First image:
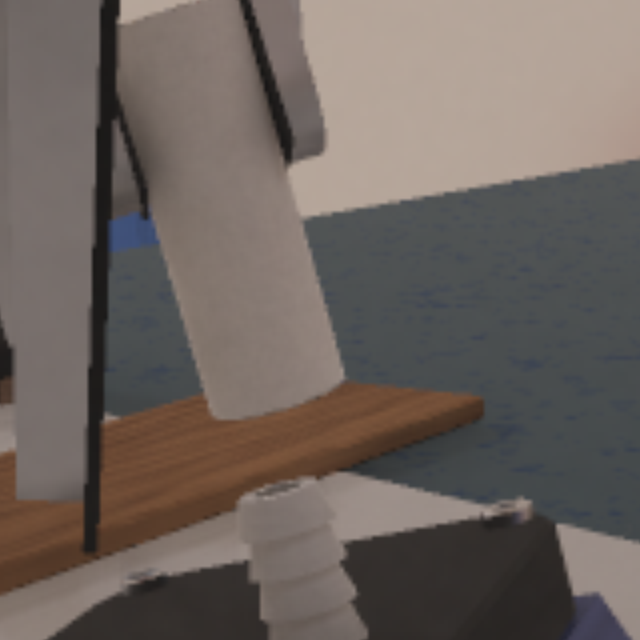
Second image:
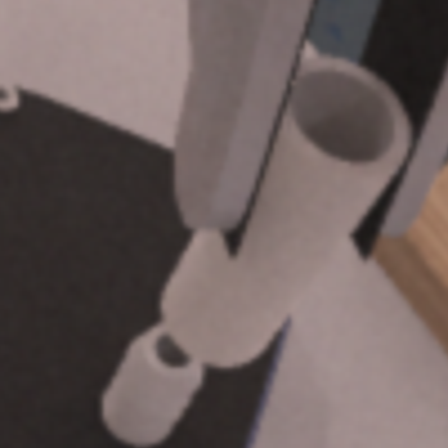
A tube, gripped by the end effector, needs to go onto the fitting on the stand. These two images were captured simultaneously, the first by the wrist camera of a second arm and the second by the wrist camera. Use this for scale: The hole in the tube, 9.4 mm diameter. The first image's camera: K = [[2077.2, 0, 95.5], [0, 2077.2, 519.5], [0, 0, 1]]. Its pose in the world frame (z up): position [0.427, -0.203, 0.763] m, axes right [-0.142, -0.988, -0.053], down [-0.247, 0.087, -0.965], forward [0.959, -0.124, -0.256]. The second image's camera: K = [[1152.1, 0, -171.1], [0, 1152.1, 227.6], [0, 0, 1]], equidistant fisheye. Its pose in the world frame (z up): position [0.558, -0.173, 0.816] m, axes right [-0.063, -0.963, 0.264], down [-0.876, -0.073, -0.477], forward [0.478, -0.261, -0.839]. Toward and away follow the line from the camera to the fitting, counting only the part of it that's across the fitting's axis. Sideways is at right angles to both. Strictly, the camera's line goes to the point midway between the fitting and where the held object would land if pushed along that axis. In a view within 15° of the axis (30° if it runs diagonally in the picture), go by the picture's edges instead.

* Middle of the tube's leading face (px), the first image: [278, 397]
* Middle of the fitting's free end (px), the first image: [277, 489]
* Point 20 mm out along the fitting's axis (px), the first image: [217, 271]
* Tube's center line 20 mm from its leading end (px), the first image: [214, 178]
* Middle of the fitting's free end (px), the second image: [174, 350]
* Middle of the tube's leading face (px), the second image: [216, 315]
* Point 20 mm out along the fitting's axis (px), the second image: [234, 244]
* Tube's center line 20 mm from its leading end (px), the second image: [283, 212]
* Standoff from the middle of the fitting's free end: 8 mm
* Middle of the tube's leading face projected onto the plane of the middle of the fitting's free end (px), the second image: [193, 353]
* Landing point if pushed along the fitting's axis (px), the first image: [301, 483]
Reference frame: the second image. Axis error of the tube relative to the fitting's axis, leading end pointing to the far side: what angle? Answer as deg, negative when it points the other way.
5
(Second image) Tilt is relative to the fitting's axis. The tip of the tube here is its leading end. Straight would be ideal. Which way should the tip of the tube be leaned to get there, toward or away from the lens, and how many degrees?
Toward the lens, 5°
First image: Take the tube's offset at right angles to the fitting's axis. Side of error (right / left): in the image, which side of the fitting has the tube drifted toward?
Right
